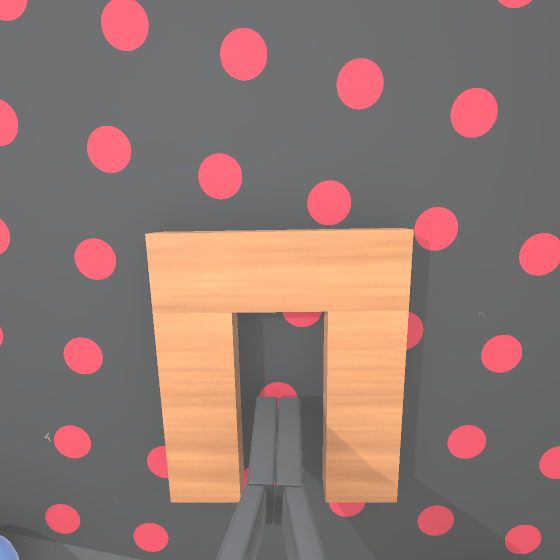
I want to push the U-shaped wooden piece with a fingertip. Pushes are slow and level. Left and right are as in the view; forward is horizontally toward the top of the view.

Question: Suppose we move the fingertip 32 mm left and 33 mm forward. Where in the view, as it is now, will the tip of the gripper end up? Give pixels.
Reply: [193, 336]

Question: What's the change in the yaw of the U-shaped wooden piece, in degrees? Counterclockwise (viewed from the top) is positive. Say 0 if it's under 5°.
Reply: -21

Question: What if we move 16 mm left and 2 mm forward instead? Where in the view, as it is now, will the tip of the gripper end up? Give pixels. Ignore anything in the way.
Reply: [237, 412]
